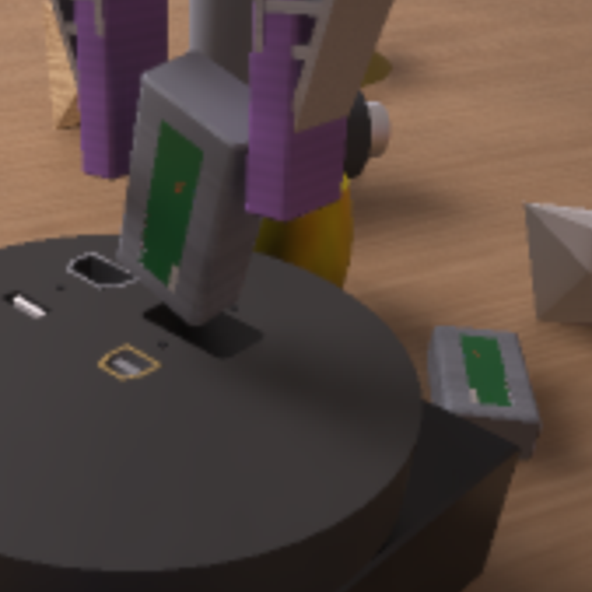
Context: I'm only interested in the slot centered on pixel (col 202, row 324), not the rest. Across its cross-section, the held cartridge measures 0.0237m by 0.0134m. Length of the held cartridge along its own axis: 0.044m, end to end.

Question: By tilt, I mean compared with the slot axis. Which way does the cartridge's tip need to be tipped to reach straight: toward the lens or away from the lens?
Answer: Toward the lens, by 18°.

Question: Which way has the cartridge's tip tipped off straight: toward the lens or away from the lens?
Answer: Away from the lens, by 18°.

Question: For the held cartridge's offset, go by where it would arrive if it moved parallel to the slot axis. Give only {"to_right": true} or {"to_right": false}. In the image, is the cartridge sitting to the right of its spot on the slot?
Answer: {"to_right": false}

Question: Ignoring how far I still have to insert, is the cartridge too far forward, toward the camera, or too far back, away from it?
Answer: It's too far forward.

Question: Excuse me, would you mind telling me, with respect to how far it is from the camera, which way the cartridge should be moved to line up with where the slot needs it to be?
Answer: Farther from the camera

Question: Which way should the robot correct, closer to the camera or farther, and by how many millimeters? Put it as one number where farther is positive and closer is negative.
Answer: +5.7 mm

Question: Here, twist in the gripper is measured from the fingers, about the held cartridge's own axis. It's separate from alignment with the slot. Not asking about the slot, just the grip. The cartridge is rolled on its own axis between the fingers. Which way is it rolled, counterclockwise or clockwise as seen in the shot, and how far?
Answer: Clockwise, 6°

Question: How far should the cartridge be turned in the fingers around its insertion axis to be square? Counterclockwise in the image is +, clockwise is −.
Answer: 6°

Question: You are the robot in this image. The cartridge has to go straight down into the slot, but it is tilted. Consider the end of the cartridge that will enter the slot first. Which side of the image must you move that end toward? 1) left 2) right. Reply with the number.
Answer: 2

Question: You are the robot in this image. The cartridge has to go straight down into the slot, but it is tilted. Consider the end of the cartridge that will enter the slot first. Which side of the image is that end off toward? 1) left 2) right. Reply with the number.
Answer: 1

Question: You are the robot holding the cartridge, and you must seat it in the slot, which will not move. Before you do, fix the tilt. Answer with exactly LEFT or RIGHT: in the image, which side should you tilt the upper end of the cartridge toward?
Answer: LEFT
